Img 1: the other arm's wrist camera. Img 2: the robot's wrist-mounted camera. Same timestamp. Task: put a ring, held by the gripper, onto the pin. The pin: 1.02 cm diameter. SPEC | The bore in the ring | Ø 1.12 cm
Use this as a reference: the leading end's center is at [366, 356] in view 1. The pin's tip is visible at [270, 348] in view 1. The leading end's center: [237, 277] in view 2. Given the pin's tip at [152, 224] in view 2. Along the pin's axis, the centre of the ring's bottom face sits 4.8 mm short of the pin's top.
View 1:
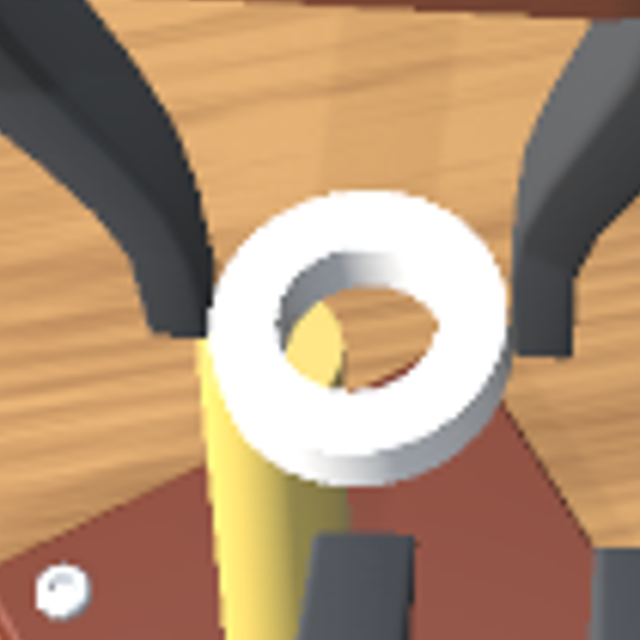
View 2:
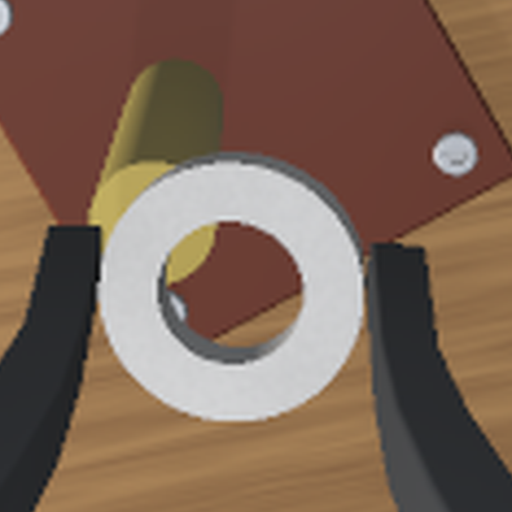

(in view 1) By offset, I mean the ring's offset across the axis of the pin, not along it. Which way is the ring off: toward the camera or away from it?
Toward the camera, 4 mm.

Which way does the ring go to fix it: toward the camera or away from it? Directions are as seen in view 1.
Away from the camera, 4 mm.

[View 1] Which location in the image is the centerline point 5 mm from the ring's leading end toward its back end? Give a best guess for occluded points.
[357, 319]

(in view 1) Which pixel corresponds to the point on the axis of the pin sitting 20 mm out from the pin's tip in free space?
[260, 197]

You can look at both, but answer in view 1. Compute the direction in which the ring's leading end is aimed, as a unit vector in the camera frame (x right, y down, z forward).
[0.08, 0.53, 0.84]

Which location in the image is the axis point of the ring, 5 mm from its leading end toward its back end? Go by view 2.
[230, 293]

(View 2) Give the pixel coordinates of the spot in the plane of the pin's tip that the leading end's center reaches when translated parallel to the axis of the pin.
[237, 264]

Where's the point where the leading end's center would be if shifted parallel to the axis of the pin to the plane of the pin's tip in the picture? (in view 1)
[367, 390]

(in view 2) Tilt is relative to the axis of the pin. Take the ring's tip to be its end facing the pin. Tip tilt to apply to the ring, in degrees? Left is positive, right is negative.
+6°
